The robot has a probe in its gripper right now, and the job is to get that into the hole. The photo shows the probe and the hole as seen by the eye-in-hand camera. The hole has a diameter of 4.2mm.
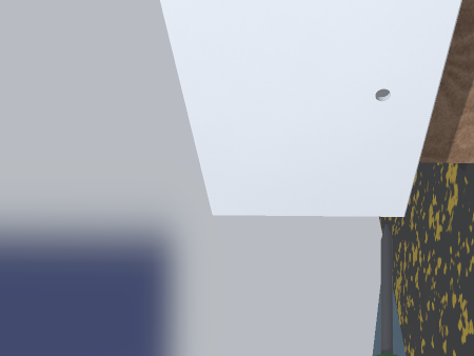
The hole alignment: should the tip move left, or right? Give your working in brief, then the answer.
Tip at (386, 224), hole at (383, 95)
Gap along the axis ≈ 36.7 mm
Pushed straight in, it lands at (379, 121)
Its miss has a component of 5.8 px left
Scale that way ≈ 3.6 px/mm
Offset = 5.8 / 3.6 = 1.6 mm
Answer: Right
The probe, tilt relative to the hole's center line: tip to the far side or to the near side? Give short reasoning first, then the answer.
If it were straight, the probe would be seen about 54° from end-on
It's seen about 63° from end-on
Its rear end leans 63 - 54 = 9° to the far side, so its tip points to the near side
Answer: Near side
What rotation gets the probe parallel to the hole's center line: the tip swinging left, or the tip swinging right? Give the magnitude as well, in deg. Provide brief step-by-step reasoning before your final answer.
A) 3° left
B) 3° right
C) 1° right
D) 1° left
Tip at (386, 224)
30 mm back along its center line: (386, 336)
If it were straight, that would be at (393, 329)
The difference has a component of 7.6 px left
At about 4.25 px/mm, that's 7.6 / 4.25 = 1.8 mm
Its rear end leans asin(1.8 / 30) = 3° that way, so its tip points right
Answer: A
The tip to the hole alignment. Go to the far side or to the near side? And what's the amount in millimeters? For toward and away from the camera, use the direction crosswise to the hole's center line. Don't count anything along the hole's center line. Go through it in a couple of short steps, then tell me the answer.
Tip at (386, 224), hole at (383, 95)
Gap along the axis ≈ 36.7 mm
Pushed straight in, it lands at (379, 121)
Its miss has a component of 26.0 px to the far side
Scale that way ≈ 2.76 px/mm
Offset = 26.0 / 2.76 = 9.4 mm
Answer: 9.4 mm to the near side
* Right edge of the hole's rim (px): (390, 94)
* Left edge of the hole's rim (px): (375, 96)
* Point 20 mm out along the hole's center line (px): (387, 150)
